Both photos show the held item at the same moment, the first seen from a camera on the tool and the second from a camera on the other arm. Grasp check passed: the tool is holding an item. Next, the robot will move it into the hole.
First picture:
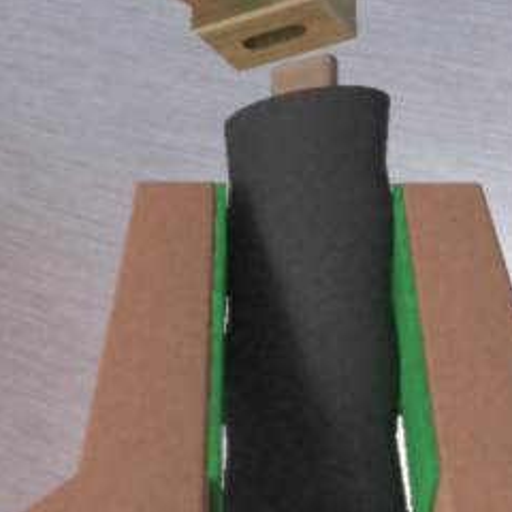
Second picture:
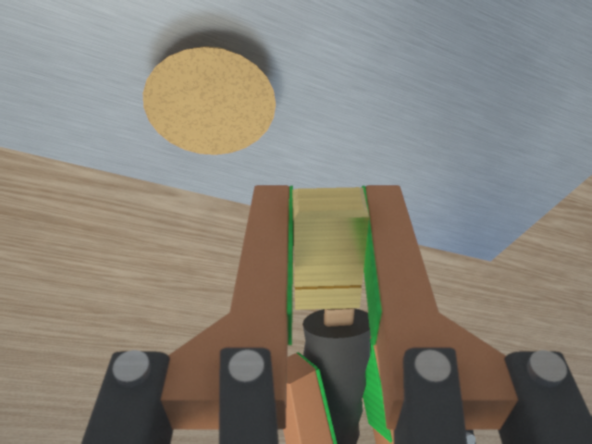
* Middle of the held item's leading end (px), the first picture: [304, 64]
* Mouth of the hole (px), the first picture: [274, 37]
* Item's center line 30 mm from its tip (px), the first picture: [309, 397]
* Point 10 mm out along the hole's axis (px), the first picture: [275, 136]
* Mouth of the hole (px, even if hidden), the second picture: [325, 294]
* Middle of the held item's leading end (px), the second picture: [339, 306]
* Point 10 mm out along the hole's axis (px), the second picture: [324, 326]
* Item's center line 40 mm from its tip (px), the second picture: [332, 412]
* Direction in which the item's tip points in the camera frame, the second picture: [0.00, -0.77, -0.63]
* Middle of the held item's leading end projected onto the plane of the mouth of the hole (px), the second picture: [340, 294]
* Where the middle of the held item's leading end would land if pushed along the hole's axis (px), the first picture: [303, 28]
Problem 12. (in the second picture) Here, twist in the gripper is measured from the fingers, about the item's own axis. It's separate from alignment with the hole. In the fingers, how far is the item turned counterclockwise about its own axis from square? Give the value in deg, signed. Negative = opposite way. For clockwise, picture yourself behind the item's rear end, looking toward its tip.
27.2
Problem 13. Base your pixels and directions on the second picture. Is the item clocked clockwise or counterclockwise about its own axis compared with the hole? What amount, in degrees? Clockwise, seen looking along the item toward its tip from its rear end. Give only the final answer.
Clockwise, 2.3 deg
